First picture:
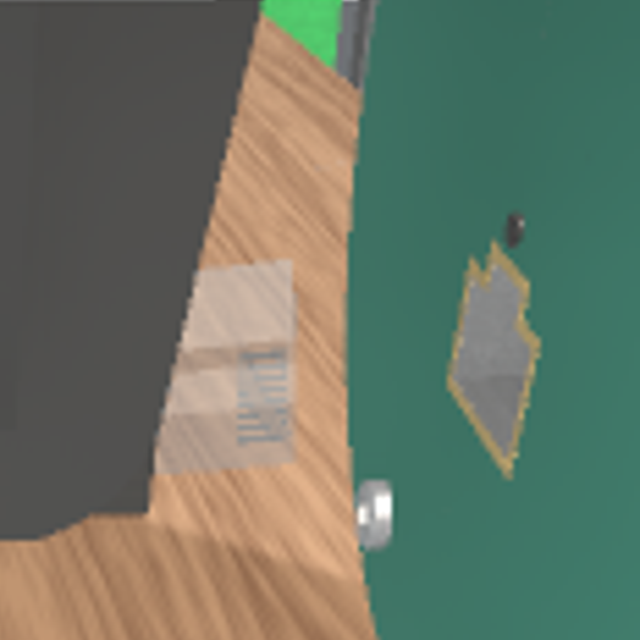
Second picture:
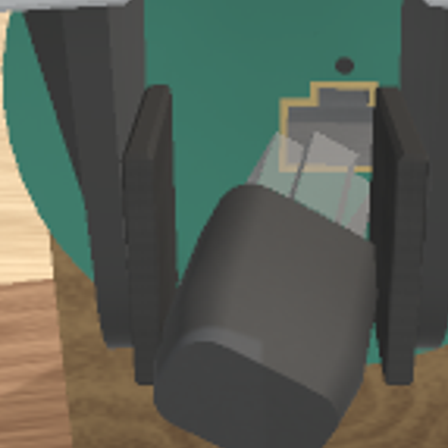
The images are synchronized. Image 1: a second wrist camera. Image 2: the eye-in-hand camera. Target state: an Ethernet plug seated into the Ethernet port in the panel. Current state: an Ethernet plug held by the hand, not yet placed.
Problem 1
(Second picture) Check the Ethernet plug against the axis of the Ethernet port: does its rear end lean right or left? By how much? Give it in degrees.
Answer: Left, 13°
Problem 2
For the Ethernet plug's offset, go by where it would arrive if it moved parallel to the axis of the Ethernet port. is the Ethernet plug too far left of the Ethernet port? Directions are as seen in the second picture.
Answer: yes
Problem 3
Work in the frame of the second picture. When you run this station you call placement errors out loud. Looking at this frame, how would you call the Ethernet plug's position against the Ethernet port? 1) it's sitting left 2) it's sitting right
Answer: 1
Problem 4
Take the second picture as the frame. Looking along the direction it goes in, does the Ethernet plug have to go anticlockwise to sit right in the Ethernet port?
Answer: Yes
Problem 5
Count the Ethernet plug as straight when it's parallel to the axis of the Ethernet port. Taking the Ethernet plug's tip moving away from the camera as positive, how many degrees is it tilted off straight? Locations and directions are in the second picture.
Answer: -4°
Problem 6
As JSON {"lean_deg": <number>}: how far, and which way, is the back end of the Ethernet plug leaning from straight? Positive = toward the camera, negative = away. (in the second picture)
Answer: {"lean_deg": -4}
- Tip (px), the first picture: (294, 362)
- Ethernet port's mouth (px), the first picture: (489, 365)
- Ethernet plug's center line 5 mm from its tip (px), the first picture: (220, 370)
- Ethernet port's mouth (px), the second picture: (341, 136)
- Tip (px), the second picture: (311, 179)
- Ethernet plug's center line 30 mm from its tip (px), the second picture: (263, 344)
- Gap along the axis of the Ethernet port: 12.0 mm
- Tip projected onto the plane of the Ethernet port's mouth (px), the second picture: (304, 141)
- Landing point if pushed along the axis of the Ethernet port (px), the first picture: (469, 349)
